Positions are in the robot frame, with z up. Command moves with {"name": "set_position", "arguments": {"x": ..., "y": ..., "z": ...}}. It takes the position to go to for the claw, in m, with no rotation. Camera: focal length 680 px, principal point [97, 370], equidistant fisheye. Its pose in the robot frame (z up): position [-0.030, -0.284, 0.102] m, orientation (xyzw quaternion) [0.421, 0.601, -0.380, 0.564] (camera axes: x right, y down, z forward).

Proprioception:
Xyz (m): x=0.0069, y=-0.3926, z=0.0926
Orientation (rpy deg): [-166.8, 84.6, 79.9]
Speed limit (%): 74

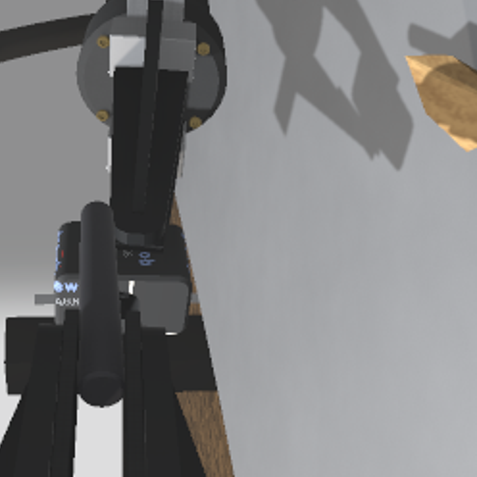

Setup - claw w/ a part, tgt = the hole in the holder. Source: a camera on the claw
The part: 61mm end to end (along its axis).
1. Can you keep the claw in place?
{"name": "set_position", "arguments": {"x": 0.0069, "y": -0.3926, "z": 0.0926}}
